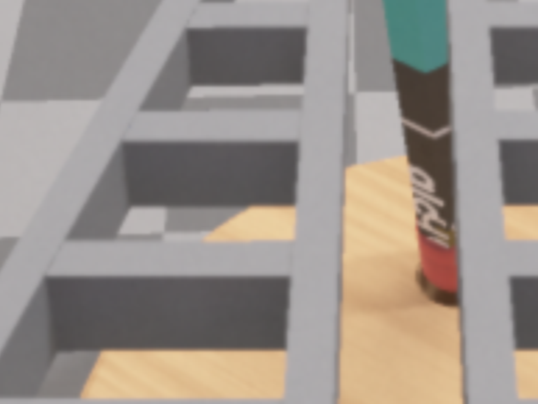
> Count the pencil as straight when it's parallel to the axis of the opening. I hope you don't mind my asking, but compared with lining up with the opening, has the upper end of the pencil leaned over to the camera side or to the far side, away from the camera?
Camera side

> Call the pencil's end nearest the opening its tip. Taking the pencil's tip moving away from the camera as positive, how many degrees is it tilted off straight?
10°

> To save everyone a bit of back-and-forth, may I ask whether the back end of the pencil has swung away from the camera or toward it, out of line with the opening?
Toward

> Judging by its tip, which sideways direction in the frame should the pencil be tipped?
Left

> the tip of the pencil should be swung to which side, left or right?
left
